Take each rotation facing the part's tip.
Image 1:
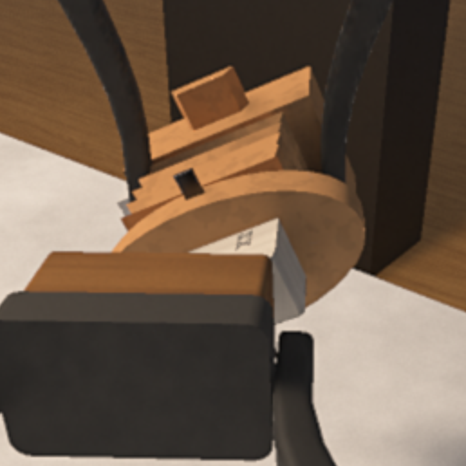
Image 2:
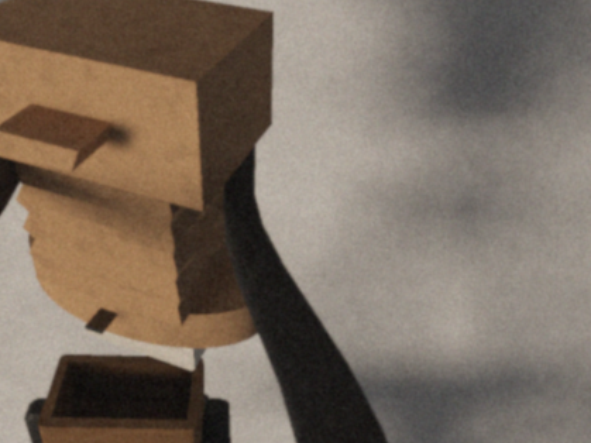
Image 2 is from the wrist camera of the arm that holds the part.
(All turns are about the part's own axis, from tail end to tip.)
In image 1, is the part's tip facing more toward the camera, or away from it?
Toward

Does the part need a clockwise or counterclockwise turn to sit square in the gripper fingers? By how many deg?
22.2° clockwise

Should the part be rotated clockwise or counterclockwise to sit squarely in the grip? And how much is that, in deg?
22.2° clockwise
